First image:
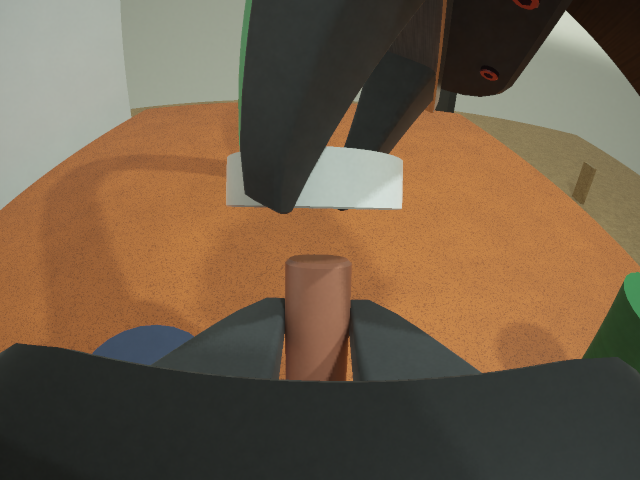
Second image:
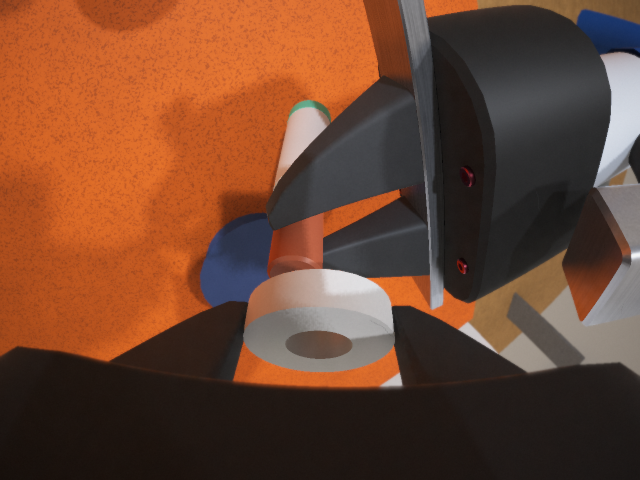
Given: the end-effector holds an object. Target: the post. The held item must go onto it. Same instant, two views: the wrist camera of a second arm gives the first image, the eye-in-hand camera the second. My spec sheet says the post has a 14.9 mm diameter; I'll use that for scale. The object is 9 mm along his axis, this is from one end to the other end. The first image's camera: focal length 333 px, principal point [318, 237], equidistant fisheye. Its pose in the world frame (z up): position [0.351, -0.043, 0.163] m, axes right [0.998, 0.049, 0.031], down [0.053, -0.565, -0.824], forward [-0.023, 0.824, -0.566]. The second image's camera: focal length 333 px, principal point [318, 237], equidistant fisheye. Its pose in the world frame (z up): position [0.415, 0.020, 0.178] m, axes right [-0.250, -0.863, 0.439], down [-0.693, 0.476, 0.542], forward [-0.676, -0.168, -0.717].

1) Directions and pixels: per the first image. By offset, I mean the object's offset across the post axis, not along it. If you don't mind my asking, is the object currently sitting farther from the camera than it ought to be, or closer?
closer
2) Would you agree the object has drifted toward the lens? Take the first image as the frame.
Yes
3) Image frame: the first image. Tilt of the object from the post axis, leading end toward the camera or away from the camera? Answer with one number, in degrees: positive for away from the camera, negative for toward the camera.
0
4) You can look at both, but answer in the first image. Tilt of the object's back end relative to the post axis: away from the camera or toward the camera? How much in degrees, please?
0°
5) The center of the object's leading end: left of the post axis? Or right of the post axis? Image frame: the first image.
left
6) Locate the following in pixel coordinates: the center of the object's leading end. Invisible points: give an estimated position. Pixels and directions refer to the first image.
[313, 207]
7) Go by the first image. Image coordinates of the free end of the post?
[318, 258]
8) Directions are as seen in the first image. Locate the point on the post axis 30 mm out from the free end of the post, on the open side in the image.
[321, 123]
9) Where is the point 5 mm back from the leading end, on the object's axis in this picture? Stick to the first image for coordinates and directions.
[314, 182]
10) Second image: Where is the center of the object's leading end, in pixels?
[319, 311]
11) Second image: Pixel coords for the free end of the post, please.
[294, 276]
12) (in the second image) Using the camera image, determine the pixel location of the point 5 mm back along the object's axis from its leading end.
[319, 329]
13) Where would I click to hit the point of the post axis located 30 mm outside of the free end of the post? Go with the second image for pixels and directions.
[285, 384]
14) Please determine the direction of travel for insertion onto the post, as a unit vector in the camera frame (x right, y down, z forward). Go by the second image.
[0.02, -0.72, 0.69]
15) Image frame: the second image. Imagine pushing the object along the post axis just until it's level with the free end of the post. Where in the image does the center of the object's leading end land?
[320, 274]
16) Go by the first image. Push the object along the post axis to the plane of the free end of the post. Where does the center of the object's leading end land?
[312, 264]
